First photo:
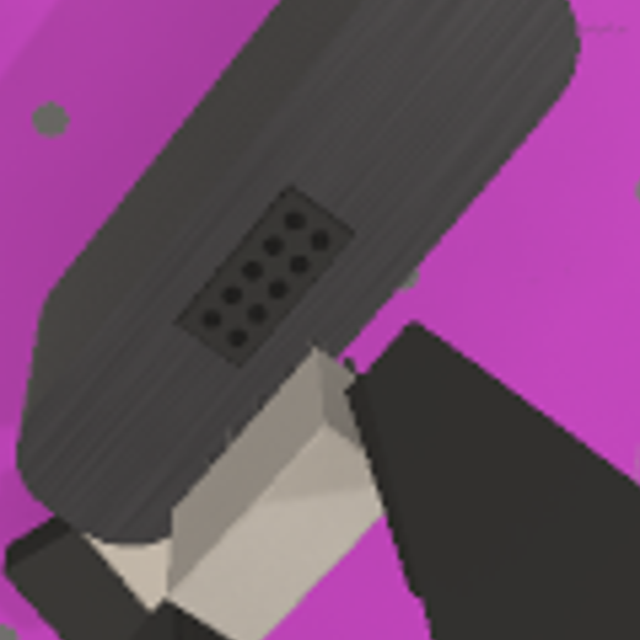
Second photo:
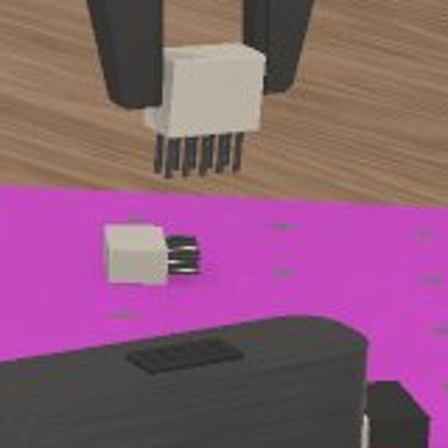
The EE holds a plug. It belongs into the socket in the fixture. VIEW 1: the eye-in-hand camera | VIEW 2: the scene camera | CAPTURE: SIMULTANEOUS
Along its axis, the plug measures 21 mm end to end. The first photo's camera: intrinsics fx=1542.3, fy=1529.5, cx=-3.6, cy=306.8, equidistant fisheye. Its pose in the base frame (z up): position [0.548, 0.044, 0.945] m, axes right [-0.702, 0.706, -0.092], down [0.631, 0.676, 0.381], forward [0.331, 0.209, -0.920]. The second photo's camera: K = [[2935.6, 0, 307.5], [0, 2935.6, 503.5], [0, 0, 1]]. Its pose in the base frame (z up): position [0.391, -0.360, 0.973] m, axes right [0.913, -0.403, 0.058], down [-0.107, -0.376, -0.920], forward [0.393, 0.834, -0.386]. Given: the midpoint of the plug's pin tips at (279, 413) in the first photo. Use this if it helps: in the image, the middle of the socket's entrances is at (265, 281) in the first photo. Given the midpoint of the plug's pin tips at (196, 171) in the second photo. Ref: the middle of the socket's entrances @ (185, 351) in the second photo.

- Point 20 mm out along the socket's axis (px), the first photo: (280, 359)
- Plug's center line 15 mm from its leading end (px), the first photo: (284, 501)
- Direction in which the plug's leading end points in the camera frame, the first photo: [0.14, -0.38, 0.91]
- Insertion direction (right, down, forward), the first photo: [0.09, -0.38, 0.92]
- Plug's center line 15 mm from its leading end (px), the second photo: (204, 87)
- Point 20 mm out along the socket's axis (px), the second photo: (190, 244)
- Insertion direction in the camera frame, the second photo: [-0.06, 0.92, 0.39]
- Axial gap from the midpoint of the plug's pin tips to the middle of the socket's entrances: 33.8 mm
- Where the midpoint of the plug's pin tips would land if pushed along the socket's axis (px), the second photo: (188, 354)
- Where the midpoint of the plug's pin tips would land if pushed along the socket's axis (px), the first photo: (255, 270)

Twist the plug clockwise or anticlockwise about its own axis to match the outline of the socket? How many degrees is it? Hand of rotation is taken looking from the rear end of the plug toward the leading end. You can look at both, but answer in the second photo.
1° clockwise

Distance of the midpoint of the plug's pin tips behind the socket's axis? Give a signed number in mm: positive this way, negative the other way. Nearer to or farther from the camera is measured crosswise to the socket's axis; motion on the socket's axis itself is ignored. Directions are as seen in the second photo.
-1.5

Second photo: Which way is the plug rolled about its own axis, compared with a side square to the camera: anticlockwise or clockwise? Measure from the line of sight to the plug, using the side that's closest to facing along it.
Anticlockwise

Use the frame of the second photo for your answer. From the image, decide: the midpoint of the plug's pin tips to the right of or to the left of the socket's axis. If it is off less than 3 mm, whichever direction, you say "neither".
neither

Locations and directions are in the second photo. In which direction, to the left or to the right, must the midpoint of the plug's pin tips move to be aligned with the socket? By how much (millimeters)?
0.6 mm left

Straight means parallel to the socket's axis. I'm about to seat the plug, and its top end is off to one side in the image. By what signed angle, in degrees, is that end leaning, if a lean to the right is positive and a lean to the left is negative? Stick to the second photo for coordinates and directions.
3°

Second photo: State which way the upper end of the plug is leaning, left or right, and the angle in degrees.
Right, 3 degrees
